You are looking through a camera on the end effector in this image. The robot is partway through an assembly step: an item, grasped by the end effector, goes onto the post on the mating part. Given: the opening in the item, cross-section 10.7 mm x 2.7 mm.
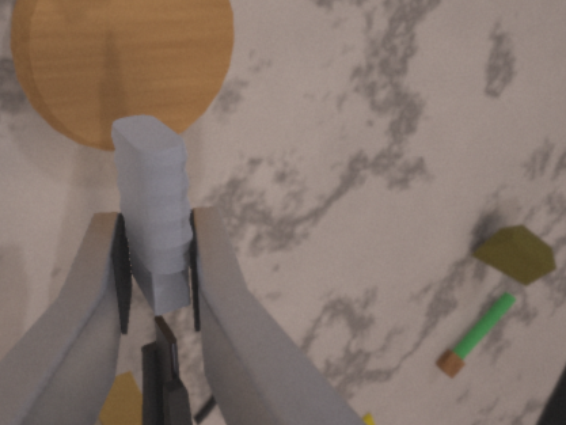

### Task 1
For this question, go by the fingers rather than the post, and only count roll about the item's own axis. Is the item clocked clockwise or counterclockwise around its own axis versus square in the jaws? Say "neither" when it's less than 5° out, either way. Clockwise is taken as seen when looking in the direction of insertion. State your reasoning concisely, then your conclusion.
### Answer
Across its leading end, its midline runs from [142, 294] to [176, 283]
Square in the fingers, that would run from [141, 289] to [177, 287]
So it's rolled about 22° counterclockwise
So: counterclockwise

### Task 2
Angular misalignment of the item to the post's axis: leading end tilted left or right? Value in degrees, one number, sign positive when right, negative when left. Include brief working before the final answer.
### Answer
Leading end at [159, 288]
30 mm back along its center line: [148, 161]
If it were straight, that would be at [148, 161]
The difference has a component of 0.0 px left
At about 5.11 px/mm, that's 0.0 / 5.11 = 0.0 mm
Its rear end leans asin(0.0 / 30) = 0° that way
So: 0

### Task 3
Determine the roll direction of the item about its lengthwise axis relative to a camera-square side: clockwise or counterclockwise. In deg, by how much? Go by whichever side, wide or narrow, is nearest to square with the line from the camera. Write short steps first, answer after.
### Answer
Across its leading end, its midline runs from [142, 294] to [176, 283]
Square to the camera, that would run from [141, 290] to [177, 287]
So it's rolled about 18° counterclockwise
So: 18° counterclockwise

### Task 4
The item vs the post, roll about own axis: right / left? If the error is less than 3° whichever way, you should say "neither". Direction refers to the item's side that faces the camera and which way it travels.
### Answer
neither

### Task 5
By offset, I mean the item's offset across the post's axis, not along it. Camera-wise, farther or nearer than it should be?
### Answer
Nearer

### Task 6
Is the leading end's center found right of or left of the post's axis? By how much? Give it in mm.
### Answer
0.4 mm left

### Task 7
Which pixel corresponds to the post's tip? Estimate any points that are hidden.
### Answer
[165, 328]

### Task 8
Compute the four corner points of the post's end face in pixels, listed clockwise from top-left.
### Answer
[152, 317], [161, 314], [178, 341], [169, 344]

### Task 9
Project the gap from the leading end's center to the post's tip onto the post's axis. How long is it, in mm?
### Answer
14.0 mm

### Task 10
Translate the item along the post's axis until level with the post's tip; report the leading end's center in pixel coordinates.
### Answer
[164, 340]
